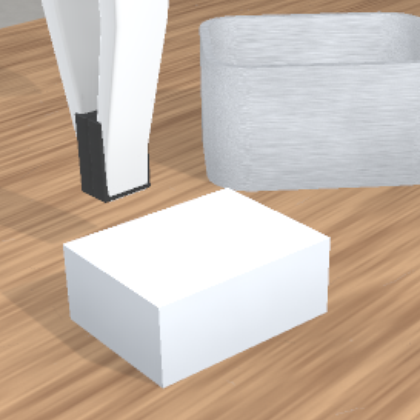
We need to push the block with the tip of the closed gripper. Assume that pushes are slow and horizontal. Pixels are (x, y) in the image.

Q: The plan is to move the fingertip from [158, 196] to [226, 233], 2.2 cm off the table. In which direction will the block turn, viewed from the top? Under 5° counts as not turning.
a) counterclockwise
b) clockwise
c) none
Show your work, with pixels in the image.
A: In the image, it goes mostly right.
The center of mass is at [198, 278]. Projected to the push's height, it's at [197, 266].
The push's line passes above the center of mass.
Pushing right, above the center of mass, turns it clockwise.
Answer: b
